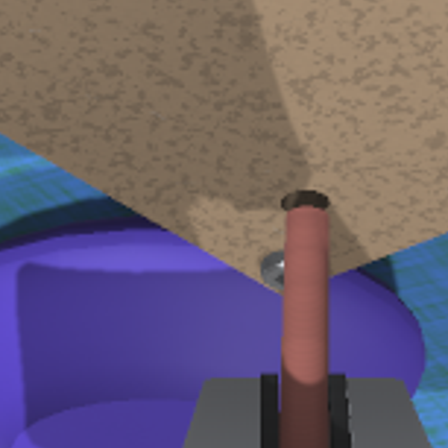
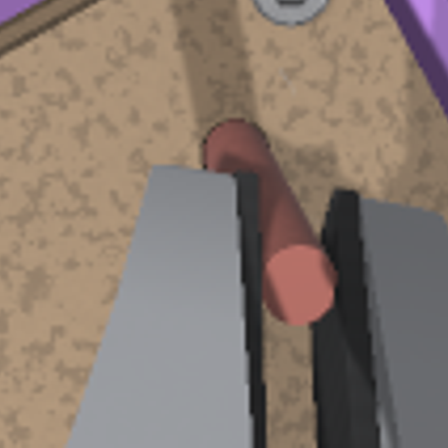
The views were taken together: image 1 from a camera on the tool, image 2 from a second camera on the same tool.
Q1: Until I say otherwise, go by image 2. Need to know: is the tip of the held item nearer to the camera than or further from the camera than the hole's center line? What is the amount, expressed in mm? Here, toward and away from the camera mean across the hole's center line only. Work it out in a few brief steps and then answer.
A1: Image 2: tip at [235, 152], hole at [235, 154]
Image 1: tip at [307, 218], hole at [305, 202]
Let g be the gap along the axis, d the offset away from image 2's camera, and s the offset to the right in image 2
s ≈ 0.0 mm
In image 2 it looks -0.1 mm out along the axis: 0.29 g + 0.96 d = -0.1
In image 1 it looks 1.6 mm out along the axis: 0.86 g - 0.44 d + 0.24 s = 1.6
Solving: g = 1.6 mm, d = -0.6 mm
Answer: nearer, 0.6 mm
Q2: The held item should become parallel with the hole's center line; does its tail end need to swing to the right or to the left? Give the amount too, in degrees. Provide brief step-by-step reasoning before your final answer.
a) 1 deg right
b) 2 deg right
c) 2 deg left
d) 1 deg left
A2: Tip at [235, 152]
20 mm back along its center line: [279, 245]
If it were straight, that would be at [266, 243]
The difference has a component of 11.4 px to the right
At about 15.82 px/mm, that's 11.4 / 15.82 = 0.7 mm
Its tail end leans asin(0.7 / 20) = 2° that way, so its tip points to the left
Answer: c
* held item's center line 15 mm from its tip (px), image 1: [305, 355]
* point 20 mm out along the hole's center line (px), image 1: [310, 388]
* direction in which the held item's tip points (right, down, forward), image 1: [0.04, -0.72, 0.69]
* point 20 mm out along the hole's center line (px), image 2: [266, 243]
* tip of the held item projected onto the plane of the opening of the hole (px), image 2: [233, 147]
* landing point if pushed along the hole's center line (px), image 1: [307, 205]
